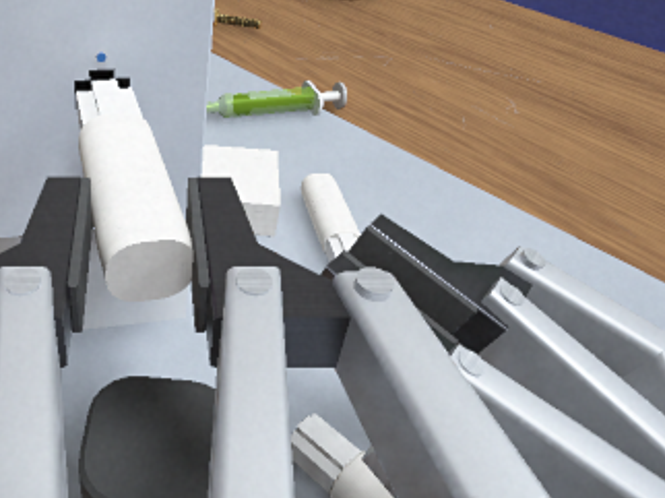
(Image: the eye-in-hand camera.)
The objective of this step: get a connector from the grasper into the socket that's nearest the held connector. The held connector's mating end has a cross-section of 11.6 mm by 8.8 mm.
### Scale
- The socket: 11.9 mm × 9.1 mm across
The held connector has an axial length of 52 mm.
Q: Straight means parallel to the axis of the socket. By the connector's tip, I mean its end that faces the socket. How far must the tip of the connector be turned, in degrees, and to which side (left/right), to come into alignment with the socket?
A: 2 degrees, right
